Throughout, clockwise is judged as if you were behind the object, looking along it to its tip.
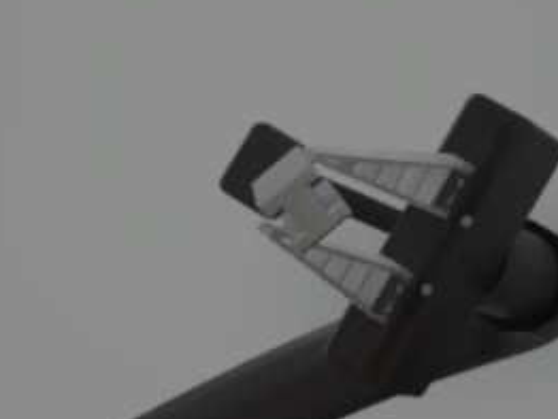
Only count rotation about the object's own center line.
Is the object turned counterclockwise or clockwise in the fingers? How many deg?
counterclockwise, 20°
